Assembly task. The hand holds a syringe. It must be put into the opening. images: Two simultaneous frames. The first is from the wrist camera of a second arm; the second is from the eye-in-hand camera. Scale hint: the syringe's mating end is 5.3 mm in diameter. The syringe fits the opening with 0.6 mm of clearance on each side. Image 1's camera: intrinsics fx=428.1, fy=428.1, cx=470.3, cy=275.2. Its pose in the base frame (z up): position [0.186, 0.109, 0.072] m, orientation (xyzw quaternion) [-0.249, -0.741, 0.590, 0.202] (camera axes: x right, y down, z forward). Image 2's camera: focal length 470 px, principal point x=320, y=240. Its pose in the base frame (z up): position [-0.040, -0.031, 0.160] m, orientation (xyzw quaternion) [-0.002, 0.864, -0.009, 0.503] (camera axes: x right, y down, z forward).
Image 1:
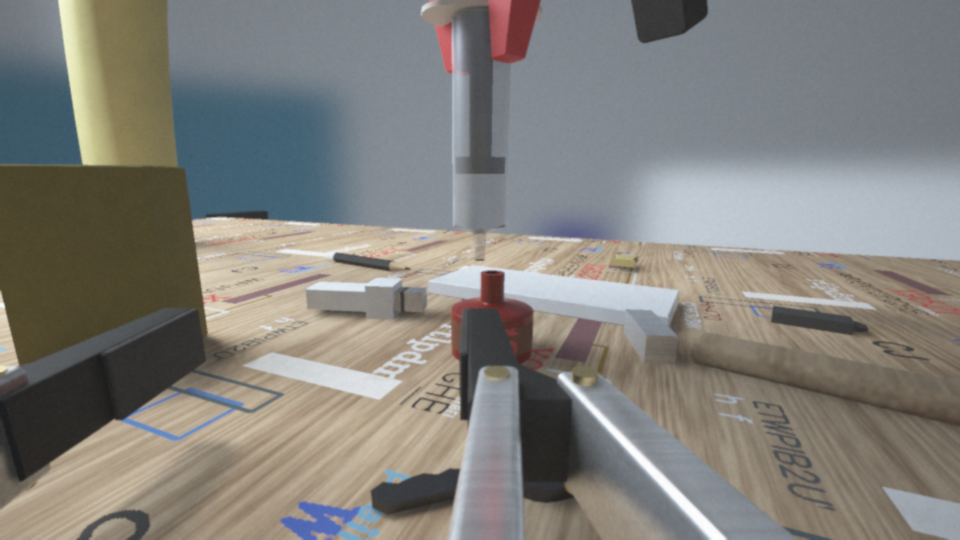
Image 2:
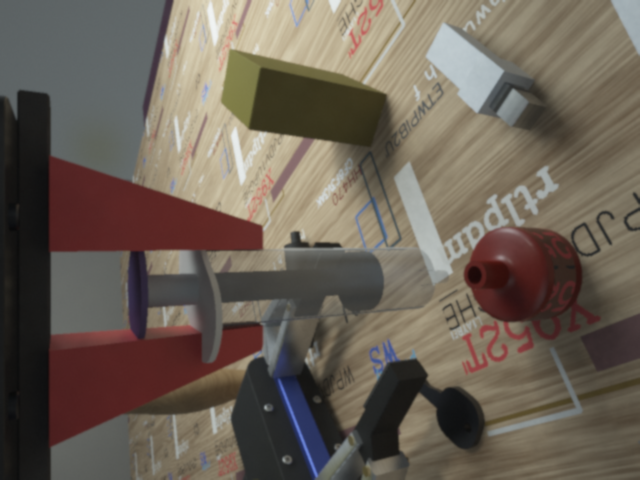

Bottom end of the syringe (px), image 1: x=479, y=260
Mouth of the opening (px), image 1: x=492, y=272
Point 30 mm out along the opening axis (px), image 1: x=494, y=198
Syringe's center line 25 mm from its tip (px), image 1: x=480, y=195
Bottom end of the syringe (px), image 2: x=444, y=276
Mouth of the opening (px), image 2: x=474, y=275
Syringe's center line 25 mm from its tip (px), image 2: x=387, y=279
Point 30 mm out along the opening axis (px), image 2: x=406, y=276
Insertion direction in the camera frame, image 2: [0.87, 0.02, 0.49]
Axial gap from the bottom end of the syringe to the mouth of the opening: 6.2 mm
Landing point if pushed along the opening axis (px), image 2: x=457, y=276
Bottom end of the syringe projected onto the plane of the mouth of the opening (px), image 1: x=479, y=275

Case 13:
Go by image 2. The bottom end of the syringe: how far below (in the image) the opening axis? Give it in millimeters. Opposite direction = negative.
0.2

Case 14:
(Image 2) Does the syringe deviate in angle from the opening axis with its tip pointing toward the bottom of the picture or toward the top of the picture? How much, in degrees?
1° up

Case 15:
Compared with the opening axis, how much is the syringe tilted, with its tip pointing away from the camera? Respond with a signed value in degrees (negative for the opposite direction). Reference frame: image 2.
-1

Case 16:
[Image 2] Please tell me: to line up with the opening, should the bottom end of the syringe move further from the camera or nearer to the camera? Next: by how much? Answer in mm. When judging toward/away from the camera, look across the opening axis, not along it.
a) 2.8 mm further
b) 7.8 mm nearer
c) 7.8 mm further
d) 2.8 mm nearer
b
